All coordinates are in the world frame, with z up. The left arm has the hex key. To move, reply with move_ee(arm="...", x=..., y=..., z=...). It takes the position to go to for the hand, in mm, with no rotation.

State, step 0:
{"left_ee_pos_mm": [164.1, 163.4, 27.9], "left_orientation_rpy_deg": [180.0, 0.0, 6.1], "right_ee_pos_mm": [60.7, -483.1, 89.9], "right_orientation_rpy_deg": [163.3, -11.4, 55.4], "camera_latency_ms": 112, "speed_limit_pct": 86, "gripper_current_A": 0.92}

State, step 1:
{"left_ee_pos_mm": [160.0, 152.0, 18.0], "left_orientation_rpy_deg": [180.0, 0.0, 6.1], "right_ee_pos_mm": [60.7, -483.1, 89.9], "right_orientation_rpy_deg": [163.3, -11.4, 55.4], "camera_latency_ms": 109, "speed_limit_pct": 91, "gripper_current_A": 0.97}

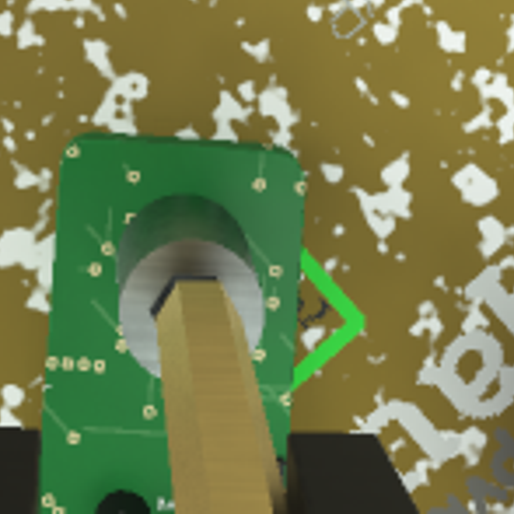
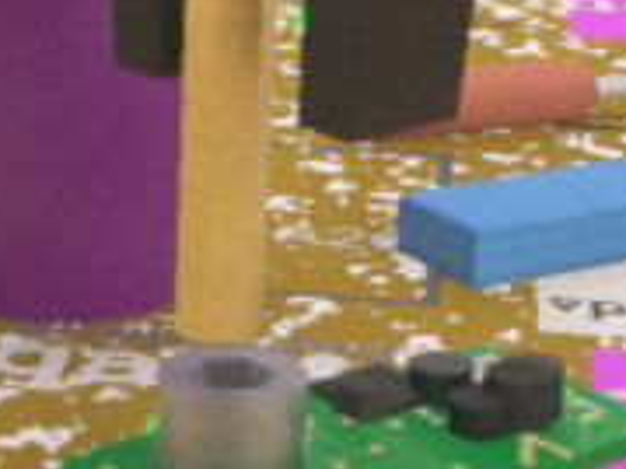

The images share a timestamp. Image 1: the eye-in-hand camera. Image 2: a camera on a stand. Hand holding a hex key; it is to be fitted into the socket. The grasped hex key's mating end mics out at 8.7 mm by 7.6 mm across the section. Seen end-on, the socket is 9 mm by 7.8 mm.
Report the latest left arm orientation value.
[180.0, 0.0, 6.1]
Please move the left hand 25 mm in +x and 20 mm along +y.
move_ee(arm="left", x=185.0, y=172.0, z=18.0)
